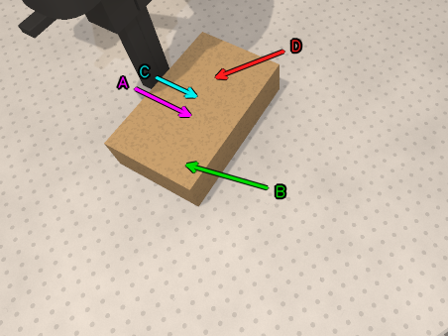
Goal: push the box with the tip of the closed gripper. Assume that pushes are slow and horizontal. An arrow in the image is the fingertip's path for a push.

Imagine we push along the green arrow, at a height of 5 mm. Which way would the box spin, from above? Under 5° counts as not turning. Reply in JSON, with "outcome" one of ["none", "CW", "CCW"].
{"outcome": "CW"}
